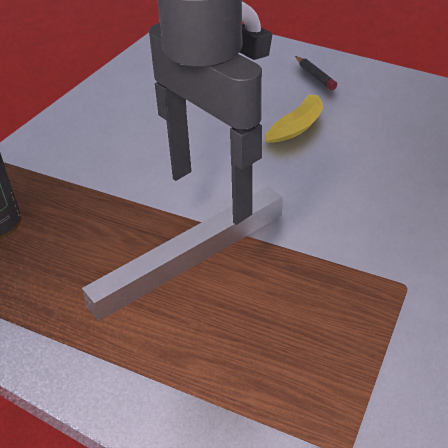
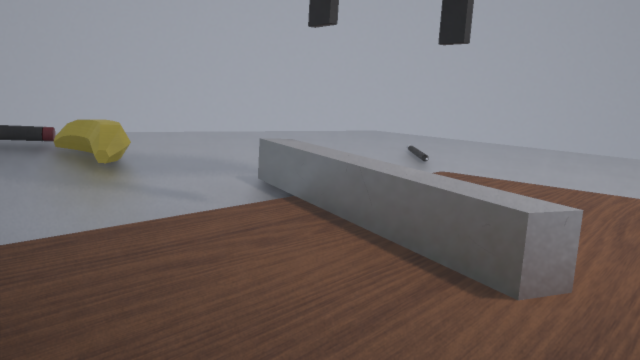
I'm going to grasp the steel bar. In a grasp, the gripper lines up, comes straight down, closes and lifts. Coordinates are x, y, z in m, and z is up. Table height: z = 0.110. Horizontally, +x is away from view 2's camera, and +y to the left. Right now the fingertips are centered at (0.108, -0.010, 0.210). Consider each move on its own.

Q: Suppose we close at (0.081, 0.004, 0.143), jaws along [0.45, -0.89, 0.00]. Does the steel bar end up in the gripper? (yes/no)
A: no

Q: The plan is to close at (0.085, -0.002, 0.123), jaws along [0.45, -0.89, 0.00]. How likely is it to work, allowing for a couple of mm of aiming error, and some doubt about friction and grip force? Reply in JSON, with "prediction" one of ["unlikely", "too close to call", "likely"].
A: {"prediction": "too close to call"}

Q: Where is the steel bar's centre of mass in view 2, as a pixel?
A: (361, 188)

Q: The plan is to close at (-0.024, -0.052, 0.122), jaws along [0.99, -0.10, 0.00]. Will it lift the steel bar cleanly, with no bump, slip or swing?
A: No

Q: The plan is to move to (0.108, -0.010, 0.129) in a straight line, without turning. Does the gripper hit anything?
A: No.

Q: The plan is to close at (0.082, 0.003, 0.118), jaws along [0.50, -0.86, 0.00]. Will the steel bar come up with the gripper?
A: Yes
